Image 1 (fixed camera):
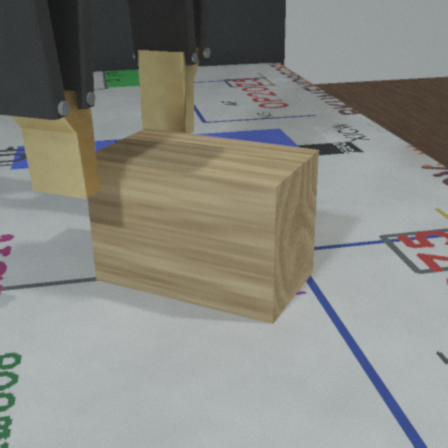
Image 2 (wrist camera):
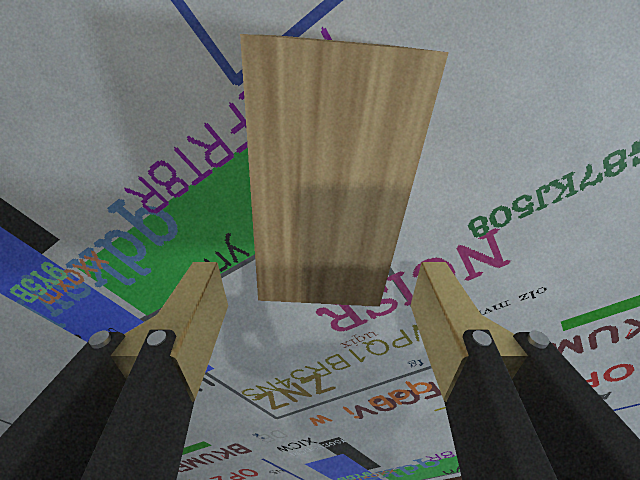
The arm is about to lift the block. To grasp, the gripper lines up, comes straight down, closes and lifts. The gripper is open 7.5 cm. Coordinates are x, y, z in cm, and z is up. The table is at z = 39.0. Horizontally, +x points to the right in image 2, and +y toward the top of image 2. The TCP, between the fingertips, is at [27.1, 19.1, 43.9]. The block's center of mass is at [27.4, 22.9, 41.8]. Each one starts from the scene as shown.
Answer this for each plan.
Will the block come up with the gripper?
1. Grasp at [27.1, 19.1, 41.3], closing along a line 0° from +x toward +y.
Yes
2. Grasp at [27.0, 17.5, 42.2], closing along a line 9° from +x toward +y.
No
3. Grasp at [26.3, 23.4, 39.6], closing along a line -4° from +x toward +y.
Yes
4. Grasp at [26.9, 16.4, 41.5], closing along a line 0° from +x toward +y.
No
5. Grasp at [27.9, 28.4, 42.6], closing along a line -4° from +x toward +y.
No
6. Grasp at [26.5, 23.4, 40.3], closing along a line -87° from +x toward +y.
No
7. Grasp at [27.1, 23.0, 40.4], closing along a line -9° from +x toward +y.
Yes
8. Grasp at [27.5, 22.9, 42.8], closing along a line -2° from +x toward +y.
Yes
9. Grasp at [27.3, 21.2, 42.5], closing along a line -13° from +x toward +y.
Yes
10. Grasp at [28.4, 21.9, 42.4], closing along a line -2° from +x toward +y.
Yes
